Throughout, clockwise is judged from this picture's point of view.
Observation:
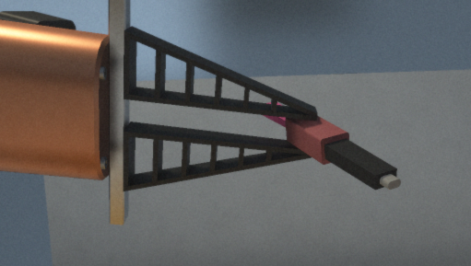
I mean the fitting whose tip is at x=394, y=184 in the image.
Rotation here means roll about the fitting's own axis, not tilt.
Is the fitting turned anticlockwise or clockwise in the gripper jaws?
anticlockwise
